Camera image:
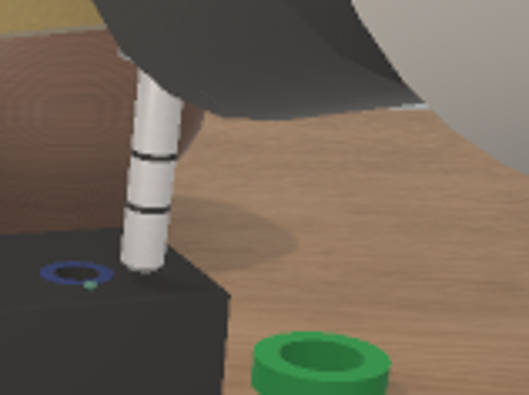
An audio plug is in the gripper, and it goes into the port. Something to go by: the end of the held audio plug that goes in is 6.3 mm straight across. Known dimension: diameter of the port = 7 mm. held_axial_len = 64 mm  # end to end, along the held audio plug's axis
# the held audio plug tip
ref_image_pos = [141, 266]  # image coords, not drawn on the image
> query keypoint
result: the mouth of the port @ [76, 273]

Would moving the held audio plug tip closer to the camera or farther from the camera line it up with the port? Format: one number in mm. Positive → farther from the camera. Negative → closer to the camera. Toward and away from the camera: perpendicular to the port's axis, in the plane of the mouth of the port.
1.0

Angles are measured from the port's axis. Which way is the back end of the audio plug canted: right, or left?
It's canted right.

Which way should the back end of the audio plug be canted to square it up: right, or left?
It should be canted left.
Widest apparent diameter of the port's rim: 47 px
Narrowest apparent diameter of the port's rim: 14 px
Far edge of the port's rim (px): [77, 266]
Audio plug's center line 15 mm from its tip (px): [152, 166]
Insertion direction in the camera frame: [-0.03, 0.90, 0.44]
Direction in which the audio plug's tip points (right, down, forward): [-0.08, 0.88, 0.47]
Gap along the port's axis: 1.7 mm
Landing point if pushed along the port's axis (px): [141, 277]
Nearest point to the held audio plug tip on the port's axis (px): [77, 262]
